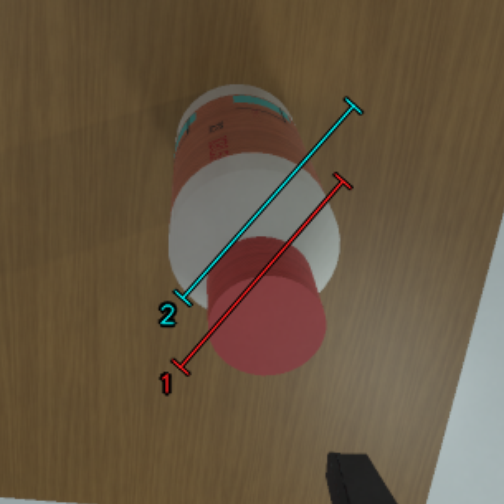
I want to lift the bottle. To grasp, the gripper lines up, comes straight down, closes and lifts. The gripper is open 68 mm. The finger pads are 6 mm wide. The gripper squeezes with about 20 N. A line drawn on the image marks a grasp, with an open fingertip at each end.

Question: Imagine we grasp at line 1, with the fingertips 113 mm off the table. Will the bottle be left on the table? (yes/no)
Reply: no
